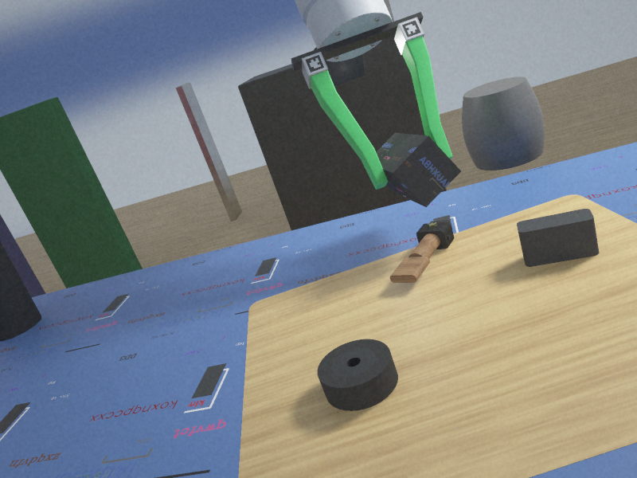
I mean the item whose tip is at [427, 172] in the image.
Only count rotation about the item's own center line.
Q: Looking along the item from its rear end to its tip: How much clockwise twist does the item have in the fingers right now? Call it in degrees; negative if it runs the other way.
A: 26

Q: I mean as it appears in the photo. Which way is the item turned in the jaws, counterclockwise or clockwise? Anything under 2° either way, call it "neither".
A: Counterclockwise

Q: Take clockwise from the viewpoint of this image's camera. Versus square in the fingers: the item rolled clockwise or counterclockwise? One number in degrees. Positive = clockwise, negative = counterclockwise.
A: -26
